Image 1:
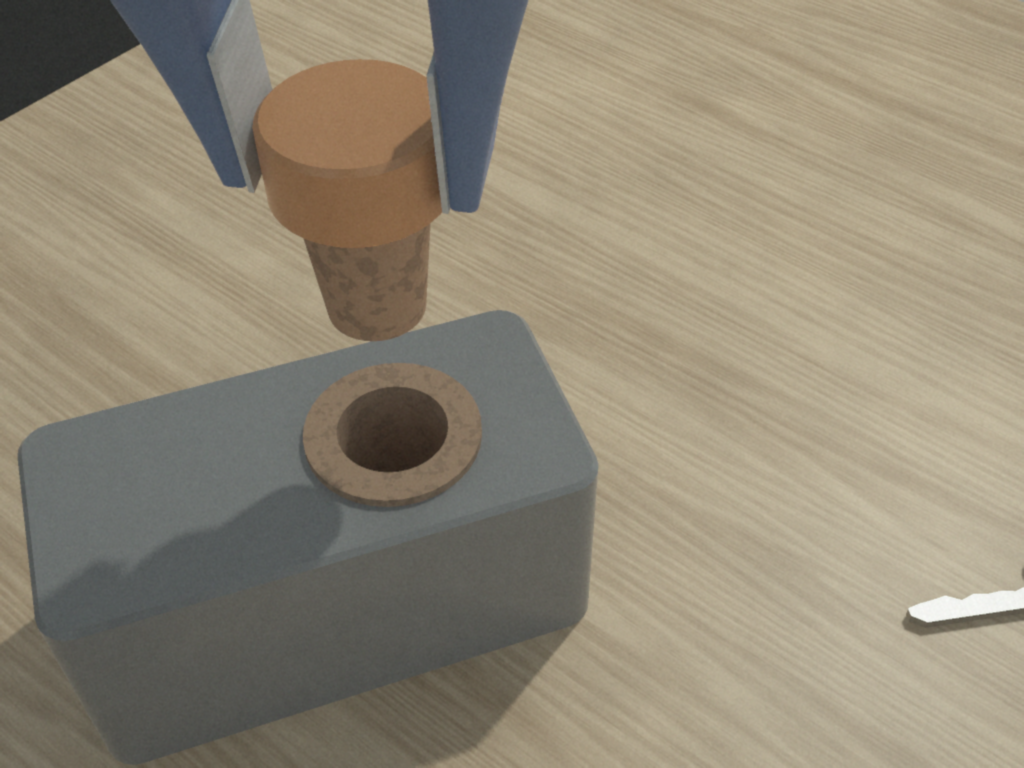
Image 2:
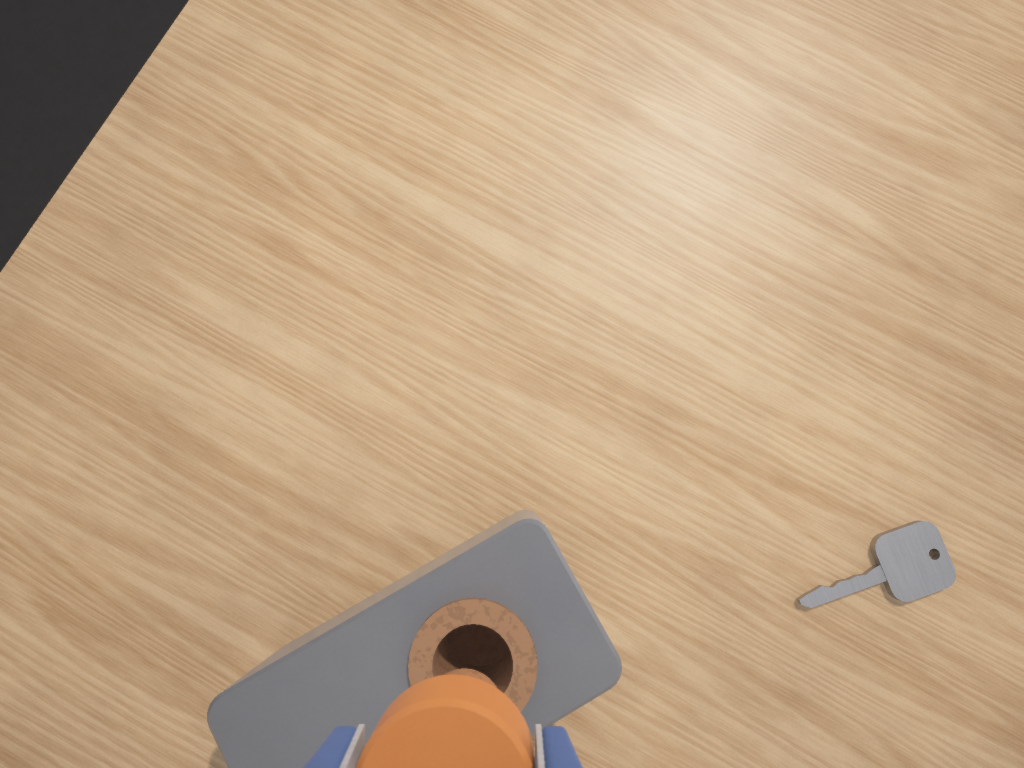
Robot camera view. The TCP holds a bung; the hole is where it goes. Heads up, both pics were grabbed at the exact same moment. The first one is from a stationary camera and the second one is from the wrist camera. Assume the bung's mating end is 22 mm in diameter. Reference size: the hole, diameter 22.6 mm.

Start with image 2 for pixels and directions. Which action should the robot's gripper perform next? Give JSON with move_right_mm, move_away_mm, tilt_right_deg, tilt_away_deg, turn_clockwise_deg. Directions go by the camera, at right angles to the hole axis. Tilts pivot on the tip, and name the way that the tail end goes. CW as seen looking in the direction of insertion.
{"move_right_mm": 0.0, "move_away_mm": 0.0, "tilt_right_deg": 0, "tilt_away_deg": 0, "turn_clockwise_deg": 0}
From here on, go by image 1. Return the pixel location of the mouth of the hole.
(392, 428)
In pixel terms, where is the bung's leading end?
(377, 306)
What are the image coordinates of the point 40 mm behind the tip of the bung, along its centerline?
(352, 122)
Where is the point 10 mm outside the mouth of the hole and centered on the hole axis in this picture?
(388, 395)
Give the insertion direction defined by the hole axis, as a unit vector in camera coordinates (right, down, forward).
[0.01, 0.67, 0.75]
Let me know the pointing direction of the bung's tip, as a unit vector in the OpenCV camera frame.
[0.01, 0.67, 0.74]
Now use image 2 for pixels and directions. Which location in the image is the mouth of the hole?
(472, 666)
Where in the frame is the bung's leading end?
(463, 709)
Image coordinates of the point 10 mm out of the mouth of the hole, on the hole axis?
(470, 677)
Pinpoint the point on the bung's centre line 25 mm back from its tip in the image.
(453, 755)
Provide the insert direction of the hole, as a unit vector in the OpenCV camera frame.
[0.00, 0.14, 0.99]
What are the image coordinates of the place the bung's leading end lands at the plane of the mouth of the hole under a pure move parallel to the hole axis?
(472, 665)
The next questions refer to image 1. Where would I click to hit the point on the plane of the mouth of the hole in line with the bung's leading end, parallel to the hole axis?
(392, 428)
